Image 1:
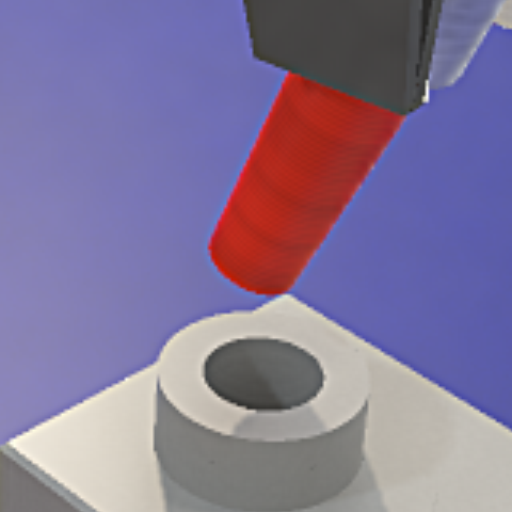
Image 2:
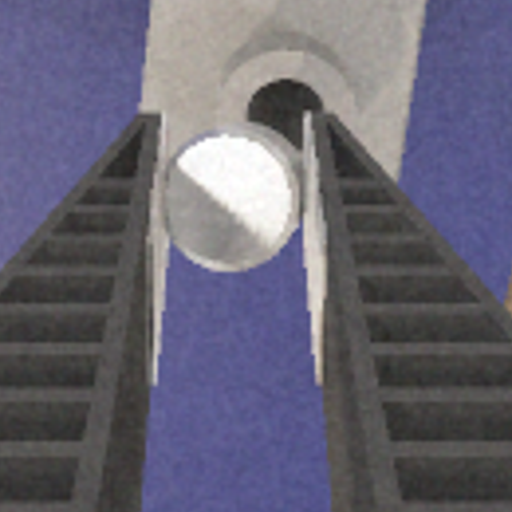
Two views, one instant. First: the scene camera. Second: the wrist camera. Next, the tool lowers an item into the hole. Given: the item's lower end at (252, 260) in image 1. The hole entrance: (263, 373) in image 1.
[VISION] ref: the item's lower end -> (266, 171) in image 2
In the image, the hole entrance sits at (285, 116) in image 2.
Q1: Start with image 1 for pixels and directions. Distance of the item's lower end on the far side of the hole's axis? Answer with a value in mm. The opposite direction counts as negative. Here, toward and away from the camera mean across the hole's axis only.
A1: 4.8
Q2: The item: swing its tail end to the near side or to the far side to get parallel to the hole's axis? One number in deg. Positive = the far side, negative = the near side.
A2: 6
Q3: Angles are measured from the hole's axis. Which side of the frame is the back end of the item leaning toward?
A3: Right
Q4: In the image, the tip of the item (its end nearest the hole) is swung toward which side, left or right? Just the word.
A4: left
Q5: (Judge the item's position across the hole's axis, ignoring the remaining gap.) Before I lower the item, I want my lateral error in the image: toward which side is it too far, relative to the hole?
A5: The left.
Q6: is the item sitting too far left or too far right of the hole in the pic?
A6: too far left
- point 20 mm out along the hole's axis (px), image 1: (278, 192)
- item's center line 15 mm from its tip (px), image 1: (318, 144)
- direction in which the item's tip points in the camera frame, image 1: [-0.36, 0.74, 0.57]
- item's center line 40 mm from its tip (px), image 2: (231, 196)
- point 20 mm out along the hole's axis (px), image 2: (291, 174)
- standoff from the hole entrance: 9.3 mm
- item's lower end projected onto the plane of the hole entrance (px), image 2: (265, 144)
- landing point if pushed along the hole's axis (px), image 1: (246, 341)
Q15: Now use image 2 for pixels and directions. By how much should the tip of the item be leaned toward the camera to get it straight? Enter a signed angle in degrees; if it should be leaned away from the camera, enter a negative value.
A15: 20°
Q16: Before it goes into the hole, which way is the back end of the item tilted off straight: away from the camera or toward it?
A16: The back end is tilted 20° toward the camera.
